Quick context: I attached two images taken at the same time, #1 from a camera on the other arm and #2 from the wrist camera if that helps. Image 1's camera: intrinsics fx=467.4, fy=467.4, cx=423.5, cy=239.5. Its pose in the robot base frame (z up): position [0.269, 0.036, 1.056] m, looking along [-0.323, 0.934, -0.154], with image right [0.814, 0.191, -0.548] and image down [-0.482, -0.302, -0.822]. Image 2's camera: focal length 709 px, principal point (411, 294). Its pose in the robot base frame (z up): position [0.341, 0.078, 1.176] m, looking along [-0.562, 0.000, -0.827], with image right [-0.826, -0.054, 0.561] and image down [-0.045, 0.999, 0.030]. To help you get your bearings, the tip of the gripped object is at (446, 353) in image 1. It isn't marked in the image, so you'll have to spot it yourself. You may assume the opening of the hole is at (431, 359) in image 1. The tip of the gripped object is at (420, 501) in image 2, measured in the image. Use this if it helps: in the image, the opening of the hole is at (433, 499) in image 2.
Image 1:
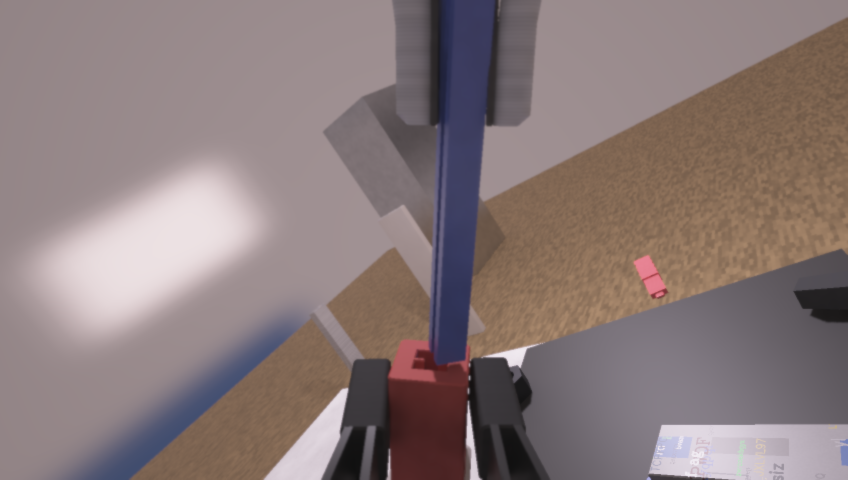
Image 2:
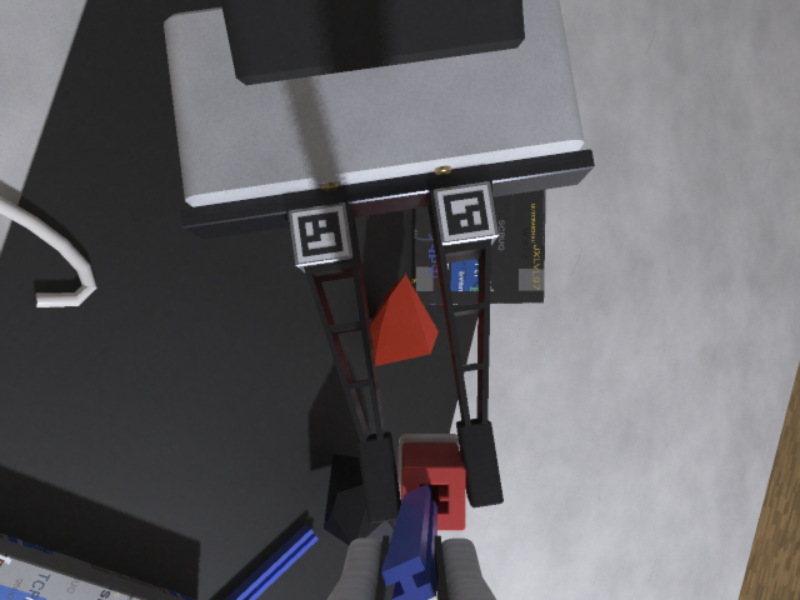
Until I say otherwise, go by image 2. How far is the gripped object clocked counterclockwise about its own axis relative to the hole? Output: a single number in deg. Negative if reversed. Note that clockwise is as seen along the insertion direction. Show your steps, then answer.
Across its tip, its midline runs from (409, 506) to (432, 496)
Matched to the hole, that would run from (408, 501) to (433, 501)
So it's rolled about 24° counterclockwise
Answer: +24
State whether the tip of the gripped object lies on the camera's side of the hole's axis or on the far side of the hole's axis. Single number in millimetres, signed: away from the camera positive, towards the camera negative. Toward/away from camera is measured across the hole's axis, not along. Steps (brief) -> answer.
Image 2: tip at (420, 501), hole at (433, 499)
Image 1: tip at (446, 353), hole at (431, 359)
Let g be the gap along the axis, d the offset away from image 2's camera, and s the offset to the right in image 2
s ≈ -3.7 mm
In image 2 it looks 0.2 mm out along the axis: 0.28 g + 0.96 d + 0.03 s = 0.2
In image 1 it looks 1.6 mm out along the axis: 0.84 g + 0.53 d + 0.02 s = 1.6
Solving: g = 2.2 mm, d = -0.3 mm
Answer: -0.3
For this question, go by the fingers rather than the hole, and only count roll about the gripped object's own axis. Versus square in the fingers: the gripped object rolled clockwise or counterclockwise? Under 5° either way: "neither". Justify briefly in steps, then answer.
Across its tip, its midline runs from (409, 506) to (432, 496)
Square in the fingers, that would run from (408, 501) to (433, 501)
So it's rolled about 23° counterclockwise
Answer: Counterclockwise
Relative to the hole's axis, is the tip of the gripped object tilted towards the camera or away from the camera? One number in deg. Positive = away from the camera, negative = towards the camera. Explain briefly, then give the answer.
If it were straight, the gripped object would be seen about 16° from end-on
It's seen about 10° from end-on
Its tail end leans 16 - 10 = 6° towards the camera, so its tip points away from the camera
Answer: +6
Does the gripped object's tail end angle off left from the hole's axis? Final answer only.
Yes
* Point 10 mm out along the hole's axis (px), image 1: (431, 323)
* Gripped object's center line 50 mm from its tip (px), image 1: (458, 153)
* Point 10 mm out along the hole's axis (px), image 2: (434, 509)
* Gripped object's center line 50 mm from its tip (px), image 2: (414, 543)
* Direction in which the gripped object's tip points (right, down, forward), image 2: [0.04, 0.11, 0.99]
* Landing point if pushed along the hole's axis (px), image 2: (420, 498)
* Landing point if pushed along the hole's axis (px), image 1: (446, 361)
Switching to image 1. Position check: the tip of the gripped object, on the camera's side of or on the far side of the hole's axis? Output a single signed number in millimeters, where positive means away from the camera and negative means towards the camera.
-0.4
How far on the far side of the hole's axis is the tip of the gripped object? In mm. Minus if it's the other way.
-0.4
